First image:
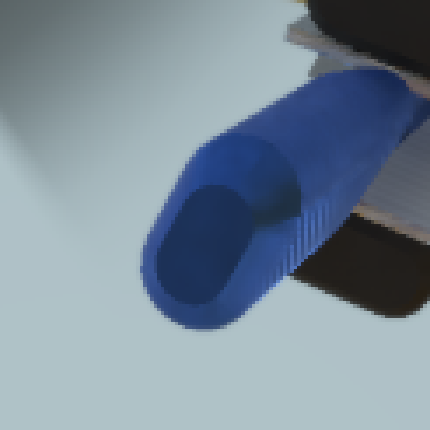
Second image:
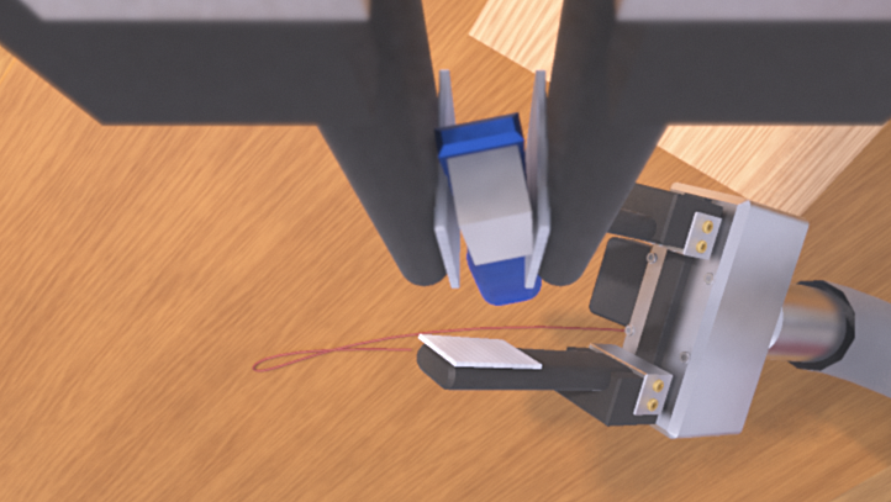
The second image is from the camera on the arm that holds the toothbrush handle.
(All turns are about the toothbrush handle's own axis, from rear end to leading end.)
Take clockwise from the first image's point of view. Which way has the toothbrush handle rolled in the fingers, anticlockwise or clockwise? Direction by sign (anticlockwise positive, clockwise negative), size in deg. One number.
-10

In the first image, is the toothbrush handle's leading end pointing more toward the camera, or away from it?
toward

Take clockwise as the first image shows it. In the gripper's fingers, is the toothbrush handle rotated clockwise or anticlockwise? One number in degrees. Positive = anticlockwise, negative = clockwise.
-10

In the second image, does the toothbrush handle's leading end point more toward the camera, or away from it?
away
